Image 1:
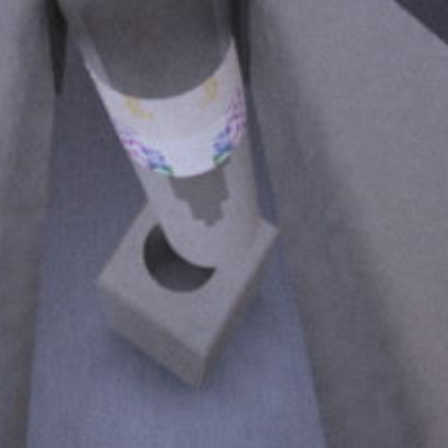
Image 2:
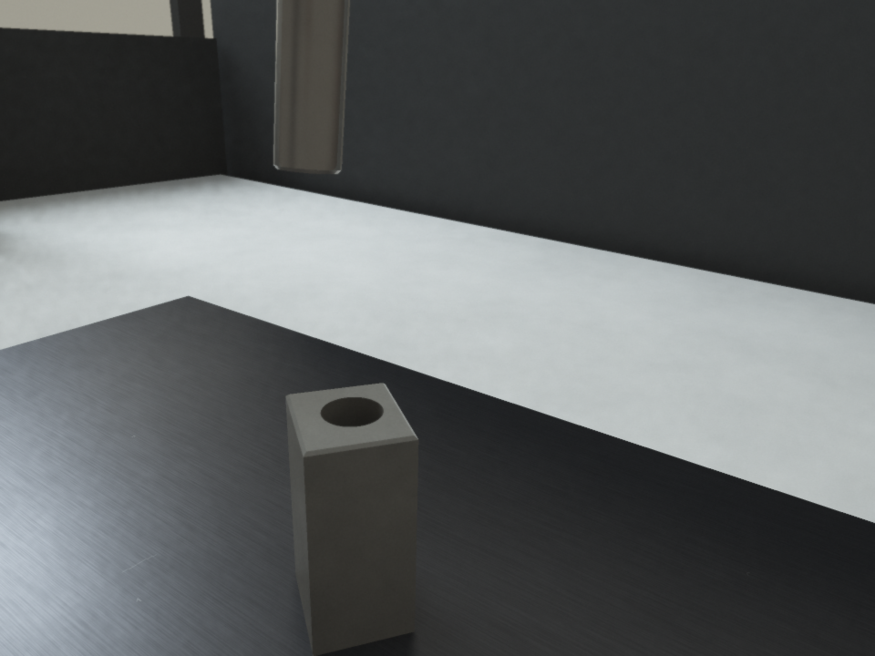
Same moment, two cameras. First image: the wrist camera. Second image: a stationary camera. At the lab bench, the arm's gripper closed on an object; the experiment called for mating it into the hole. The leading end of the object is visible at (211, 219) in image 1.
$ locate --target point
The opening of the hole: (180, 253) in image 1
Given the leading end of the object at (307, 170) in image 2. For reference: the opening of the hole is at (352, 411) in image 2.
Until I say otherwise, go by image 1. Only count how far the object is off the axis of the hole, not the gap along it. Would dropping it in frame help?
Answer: No

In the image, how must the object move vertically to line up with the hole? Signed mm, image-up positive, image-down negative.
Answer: +10 mm

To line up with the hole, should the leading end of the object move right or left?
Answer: Left

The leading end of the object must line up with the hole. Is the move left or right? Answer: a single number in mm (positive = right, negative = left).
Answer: -5

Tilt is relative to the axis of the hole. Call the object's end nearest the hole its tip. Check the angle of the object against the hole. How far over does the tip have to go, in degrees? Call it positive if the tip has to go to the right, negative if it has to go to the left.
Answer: -6°
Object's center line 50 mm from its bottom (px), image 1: (184, 129)
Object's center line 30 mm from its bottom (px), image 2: (311, 49)
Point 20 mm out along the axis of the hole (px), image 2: (351, 349)
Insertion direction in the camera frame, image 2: [-0.03, 0.93, 0.36]
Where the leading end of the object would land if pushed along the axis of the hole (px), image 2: (316, 407)
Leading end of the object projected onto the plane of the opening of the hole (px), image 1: (203, 294)

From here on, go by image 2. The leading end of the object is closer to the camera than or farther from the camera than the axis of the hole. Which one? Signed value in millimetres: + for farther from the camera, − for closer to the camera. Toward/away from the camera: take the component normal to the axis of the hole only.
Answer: 3
